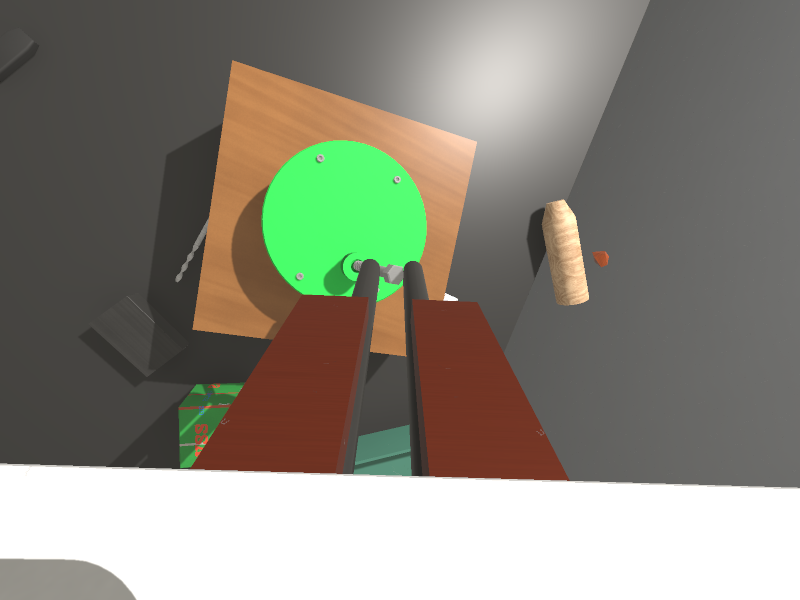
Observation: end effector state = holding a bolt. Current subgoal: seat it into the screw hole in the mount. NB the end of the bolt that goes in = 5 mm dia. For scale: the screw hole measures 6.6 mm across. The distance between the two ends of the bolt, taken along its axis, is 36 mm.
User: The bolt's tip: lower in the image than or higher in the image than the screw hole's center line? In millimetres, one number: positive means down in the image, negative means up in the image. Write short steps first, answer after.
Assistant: Tip at (357, 265), screw hole at (357, 267)
Gap along the axis ≈ 16.3 mm
Pushed straight in, it lands at (353, 264)
Its miss has a component of 3.0 px up in the image
Scale that way ≈ 1.84 px/mm
Offset = 3.0 / 1.84 = 1.6 mm
Answer: -1.6

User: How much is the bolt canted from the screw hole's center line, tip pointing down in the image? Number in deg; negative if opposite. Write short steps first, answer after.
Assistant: Tip at (357, 265)
30 mm back along its center line: (389, 273)
If it were straight, that would be at (368, 268)
The difference has a component of 5.1 px down in the image
At about 2.36 px/mm, that's 5.1 / 2.36 = 2.2 mm
Its tail end leans asin(2.2 / 30) = 4° that way, so its tip points up in the image
Answer: -4

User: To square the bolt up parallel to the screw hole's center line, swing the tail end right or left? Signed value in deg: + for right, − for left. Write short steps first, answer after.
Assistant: Tip at (357, 265)
30 mm back along its center line: (389, 273)
If it were straight, that would be at (368, 268)
The difference has a component of 21.4 px right
At about 2.31 px/mm, that's 21.4 / 2.31 = 9.3 mm
Its tail end leans asin(9.3 / 30) = 18° that way, so its tip points left
Answer: -18

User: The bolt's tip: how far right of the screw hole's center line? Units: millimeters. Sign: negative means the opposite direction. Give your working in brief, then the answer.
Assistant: Tip at (357, 265), screw hole at (357, 267)
Gap along the axis ≈ 16.3 mm
Pushed straight in, it lands at (353, 264)
Its miss has a component of 4.0 px left
Scale that way ≈ 1.83 px/mm
Offset = 4.0 / 1.83 = 2.2 mm
Answer: -2.2

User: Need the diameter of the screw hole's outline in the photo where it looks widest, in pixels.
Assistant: 12 px

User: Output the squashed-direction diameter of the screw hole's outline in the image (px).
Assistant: 12 px

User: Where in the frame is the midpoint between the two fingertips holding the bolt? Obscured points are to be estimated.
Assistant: (391, 272)

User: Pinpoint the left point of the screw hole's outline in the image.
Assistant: (351, 267)

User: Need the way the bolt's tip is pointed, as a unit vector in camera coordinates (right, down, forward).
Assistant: [-0.55, -0.19, 0.81]

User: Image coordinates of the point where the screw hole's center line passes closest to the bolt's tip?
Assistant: (362, 268)
